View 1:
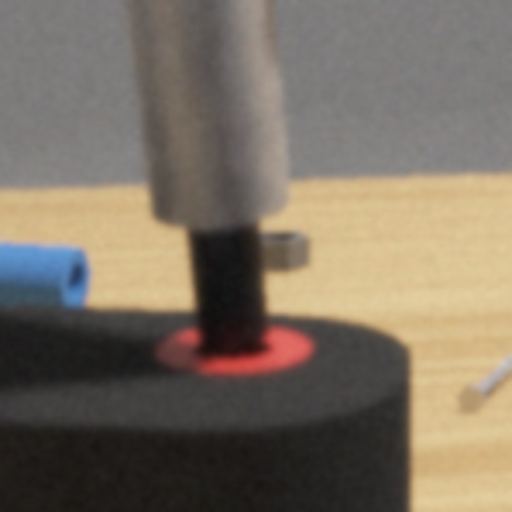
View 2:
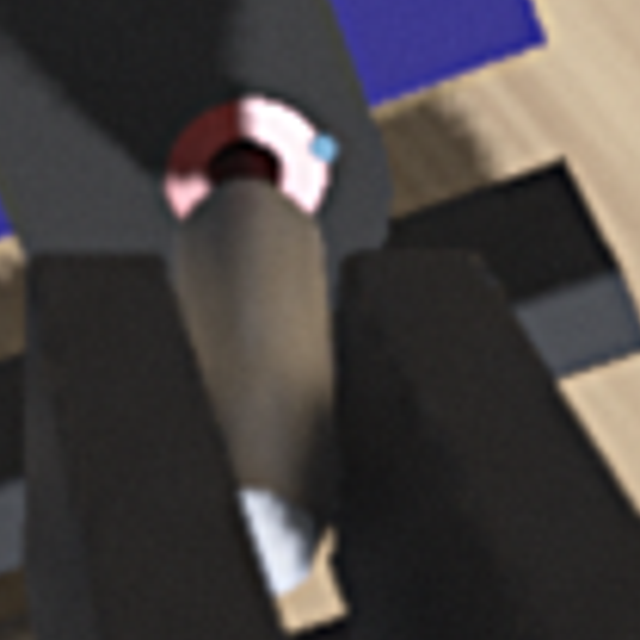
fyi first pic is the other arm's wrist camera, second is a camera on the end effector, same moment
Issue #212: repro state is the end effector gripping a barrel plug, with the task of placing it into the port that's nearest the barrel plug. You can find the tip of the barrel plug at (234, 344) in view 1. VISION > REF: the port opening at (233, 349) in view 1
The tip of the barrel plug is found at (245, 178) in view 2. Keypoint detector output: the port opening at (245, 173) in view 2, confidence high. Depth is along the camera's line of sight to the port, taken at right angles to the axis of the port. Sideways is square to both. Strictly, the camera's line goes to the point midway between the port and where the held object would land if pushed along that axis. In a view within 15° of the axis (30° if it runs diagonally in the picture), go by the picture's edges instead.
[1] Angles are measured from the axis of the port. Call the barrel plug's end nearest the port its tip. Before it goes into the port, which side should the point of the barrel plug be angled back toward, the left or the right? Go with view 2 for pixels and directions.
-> It should be angled back toward the left.
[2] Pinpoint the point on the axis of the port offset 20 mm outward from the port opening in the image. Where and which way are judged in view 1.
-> (230, 85)
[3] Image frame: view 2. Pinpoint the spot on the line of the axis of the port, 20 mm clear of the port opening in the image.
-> (292, 305)
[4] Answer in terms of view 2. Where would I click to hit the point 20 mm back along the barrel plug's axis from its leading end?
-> (250, 308)
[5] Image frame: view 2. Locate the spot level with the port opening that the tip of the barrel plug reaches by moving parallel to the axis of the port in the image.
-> (244, 175)
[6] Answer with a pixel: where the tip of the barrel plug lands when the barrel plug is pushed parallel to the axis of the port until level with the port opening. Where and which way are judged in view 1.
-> (235, 349)
